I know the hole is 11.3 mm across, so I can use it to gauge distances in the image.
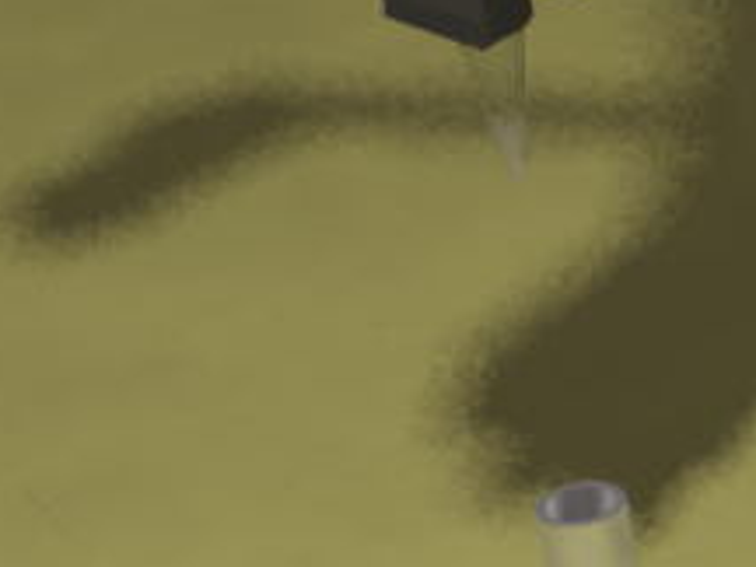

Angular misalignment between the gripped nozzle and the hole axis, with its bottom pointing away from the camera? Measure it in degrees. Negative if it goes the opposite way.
1.1
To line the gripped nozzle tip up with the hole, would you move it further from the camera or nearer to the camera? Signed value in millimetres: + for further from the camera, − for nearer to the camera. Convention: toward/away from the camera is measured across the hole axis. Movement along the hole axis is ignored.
-2.4
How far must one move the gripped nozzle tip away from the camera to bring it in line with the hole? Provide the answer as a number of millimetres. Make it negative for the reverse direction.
-2.4
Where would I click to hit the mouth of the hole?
(580, 503)
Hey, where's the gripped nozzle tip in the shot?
(519, 182)
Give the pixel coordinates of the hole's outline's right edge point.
(615, 497)
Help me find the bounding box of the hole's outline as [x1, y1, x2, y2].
[545, 486, 615, 521]
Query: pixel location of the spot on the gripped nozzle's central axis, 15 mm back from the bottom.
(501, 89)
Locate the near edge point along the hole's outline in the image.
(583, 520)
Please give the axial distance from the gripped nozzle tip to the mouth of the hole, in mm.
54.0
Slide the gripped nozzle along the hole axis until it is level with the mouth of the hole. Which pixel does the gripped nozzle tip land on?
(577, 497)
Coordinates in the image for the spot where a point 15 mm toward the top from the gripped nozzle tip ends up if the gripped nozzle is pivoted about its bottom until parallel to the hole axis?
(502, 88)
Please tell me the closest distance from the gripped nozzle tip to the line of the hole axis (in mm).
2.4
